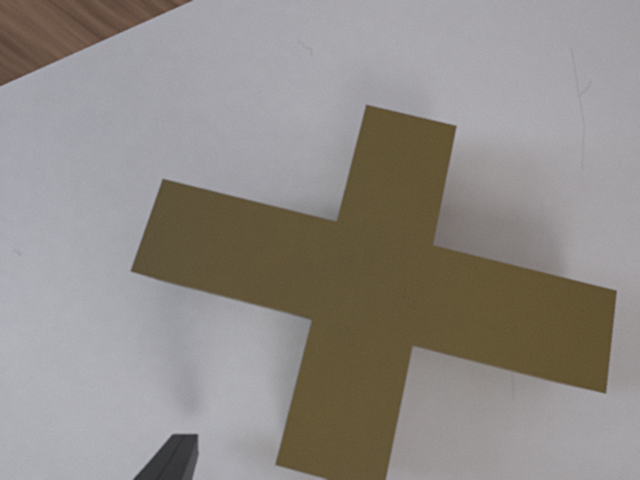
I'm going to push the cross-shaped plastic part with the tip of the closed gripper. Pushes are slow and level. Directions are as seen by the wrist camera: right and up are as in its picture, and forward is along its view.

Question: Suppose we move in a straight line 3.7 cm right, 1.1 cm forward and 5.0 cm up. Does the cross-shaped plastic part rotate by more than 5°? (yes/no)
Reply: yes
